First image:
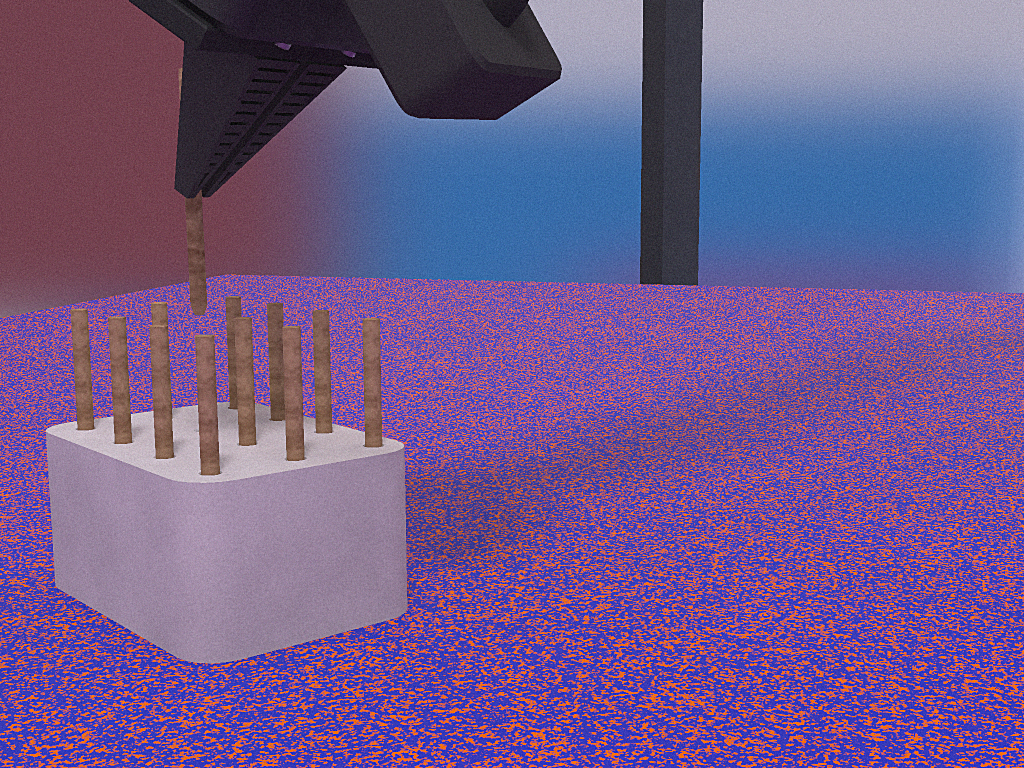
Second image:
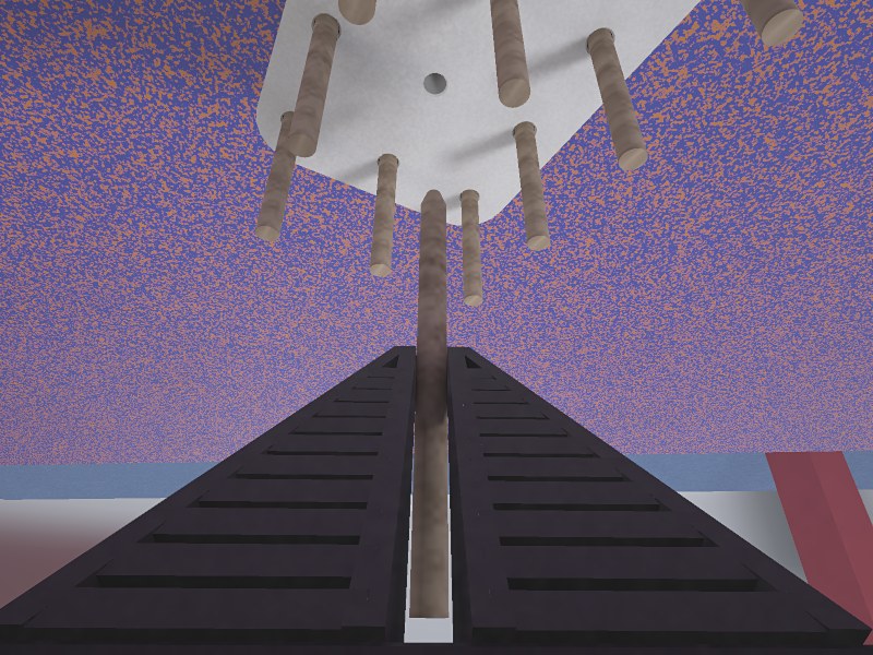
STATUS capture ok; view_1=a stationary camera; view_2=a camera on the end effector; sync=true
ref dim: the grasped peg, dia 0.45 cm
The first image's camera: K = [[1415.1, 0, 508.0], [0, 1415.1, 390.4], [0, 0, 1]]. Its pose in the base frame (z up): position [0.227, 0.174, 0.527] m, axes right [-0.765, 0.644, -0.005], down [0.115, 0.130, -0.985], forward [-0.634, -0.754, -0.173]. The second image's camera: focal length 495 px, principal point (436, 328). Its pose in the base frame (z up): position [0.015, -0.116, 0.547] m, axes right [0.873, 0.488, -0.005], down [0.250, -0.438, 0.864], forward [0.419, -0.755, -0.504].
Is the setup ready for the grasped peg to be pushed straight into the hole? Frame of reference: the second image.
Yes. It's lined up and straight, so push it straight in.
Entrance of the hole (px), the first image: (204, 430)
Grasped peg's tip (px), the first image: (199, 314)
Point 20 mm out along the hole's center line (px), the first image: (201, 358)
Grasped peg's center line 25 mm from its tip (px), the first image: (194, 222)
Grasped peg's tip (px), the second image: (433, 194)
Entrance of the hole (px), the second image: (434, 84)
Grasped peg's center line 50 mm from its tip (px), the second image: (430, 479)
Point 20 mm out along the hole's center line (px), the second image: (434, 149)
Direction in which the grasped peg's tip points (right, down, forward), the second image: [0.00, -0.87, 0.50]
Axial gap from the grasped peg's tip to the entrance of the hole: 32.0 mm
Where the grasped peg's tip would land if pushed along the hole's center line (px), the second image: (434, 84)
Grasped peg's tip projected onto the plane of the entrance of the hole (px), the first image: (204, 430)
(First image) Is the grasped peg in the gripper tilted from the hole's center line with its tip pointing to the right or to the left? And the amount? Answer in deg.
0°
